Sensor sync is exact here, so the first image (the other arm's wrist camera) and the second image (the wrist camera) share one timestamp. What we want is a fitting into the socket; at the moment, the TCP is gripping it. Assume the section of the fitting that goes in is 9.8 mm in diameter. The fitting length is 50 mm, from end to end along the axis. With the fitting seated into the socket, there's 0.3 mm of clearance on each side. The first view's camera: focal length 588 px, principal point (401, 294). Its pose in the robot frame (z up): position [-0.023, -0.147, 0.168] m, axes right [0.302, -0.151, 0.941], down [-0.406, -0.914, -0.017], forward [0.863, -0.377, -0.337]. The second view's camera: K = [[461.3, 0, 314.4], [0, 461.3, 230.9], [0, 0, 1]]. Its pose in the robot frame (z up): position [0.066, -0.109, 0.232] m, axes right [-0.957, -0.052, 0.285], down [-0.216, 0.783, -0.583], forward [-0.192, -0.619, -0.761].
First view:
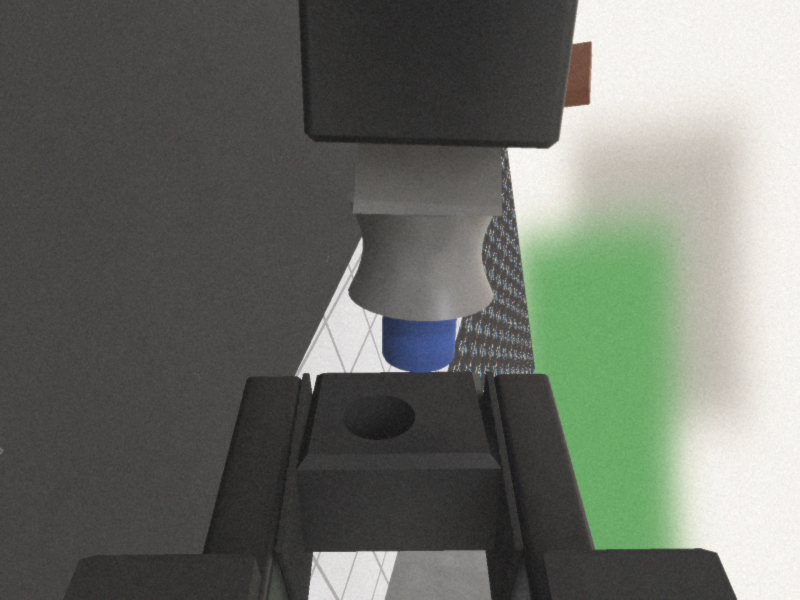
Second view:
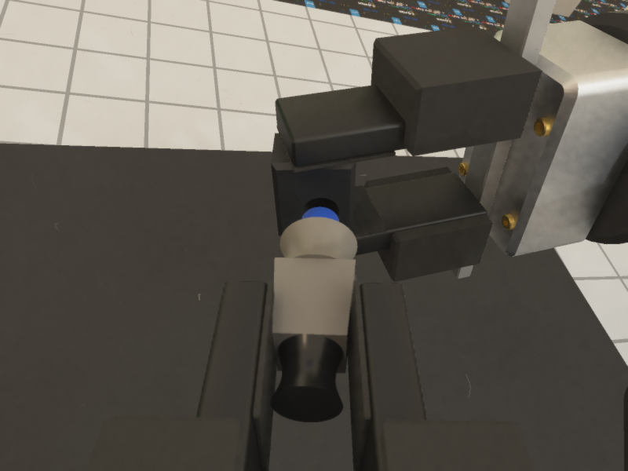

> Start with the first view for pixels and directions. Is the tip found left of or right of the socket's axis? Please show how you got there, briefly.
Tip at (418, 355), socket at (378, 416)
Gap along the axis ≈ 9.9 mm
Pushed straight in, it lands at (417, 415)
Its miss has a component of 38.8 px right
Scale that way ≈ 7.04 px/mm
Offset = 38.8 / 7.04 = 5.5 mm
Answer: right
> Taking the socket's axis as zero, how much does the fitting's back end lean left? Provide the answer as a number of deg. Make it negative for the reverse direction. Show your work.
Tip at (418, 355)
20 mm back along its center line: (423, 210)
If it were straight, that would be at (419, 212)
The difference has a component of 4.3 px right
At about 8.25 px/mm, that's 4.3 / 8.25 = 0.5 mm
Its back end leans asin(0.5 / 20) = 1° that way, so its tip points left
Answer: -1
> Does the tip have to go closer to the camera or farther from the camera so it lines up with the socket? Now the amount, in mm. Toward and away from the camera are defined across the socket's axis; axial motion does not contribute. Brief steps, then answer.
The first view: tip at (418, 355), socket at (378, 416)
The second view: tip at (320, 221), socket at (320, 212)
Let g be the gap along the axis, d the offset away from the first view's camera, and s the offset to the right in the first view
s ≈ 5.5 mm
In the first view it looks 7.9 mm out along the axis: 0.8 g + 0.6 d - 0.02 s = 7.9
In the second view it looks -0.1 mm across the axis (right is positive): -1.0 d - 0.01 s = -0.1
Solving: g = 10.0 mm, d = 0.0 mm
Answer: 0.0 mm
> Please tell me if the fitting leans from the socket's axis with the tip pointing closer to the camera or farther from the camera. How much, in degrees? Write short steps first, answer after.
Tip at (418, 355)
20 mm back along its center line: (423, 210)
If it were straight, that would be at (419, 212)
The difference has a component of 2.4 px farther from the camera
At about 2.46 px/mm, that's 2.4 / 2.46 = 1.0 mm
Its back end leans asin(1.0 / 20) = 3° that way, so its tip points closer to the camera
Answer: 3 deg closer
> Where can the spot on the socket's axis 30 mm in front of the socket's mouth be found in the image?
(373, 212)
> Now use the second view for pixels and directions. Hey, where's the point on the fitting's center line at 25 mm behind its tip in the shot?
(314, 295)
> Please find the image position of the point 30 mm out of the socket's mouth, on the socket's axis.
(321, 295)
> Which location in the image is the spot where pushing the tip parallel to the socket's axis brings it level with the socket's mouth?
(320, 196)
